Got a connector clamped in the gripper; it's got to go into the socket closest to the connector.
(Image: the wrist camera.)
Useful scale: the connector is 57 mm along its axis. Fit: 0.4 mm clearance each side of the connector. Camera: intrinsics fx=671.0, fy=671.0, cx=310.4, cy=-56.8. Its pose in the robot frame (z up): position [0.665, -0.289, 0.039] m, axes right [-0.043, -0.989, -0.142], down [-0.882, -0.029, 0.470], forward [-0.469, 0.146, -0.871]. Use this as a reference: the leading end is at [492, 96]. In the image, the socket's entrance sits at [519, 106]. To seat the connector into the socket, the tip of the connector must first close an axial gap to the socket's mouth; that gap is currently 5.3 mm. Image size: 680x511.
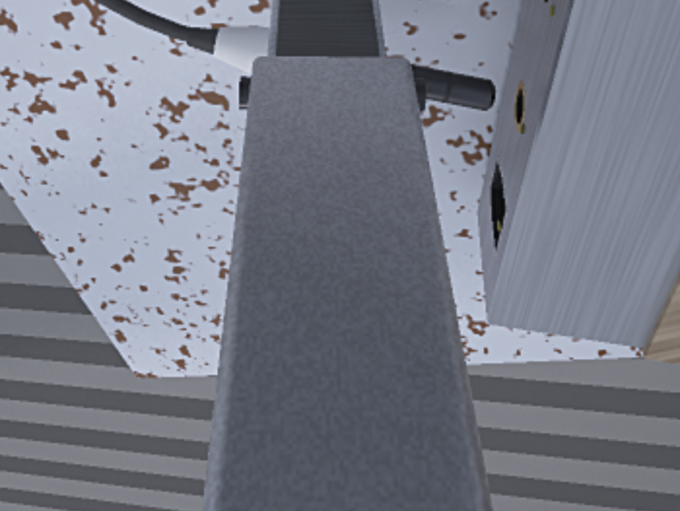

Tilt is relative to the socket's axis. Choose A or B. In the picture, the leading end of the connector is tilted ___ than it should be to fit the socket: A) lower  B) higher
A
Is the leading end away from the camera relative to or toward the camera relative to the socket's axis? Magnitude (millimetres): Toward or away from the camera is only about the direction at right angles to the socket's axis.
away, 0.7 mm
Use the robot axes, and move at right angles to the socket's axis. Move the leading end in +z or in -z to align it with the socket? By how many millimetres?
+z, 1.4 mm
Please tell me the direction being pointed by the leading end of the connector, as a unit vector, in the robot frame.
[-0.18, -0.98, -0.01]
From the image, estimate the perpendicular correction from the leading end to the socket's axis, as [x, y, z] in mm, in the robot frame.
[-0.6, 0.0, 1.4]
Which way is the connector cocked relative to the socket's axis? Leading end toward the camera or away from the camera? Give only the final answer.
away
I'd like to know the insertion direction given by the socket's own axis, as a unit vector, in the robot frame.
[-0.08, -1.00, 0.00]
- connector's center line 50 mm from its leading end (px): [250, 48]
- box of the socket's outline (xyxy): [515, 88, 523, 124]
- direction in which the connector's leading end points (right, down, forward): [0.98, 0.19, -0.05]
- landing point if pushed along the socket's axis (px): [519, 99]
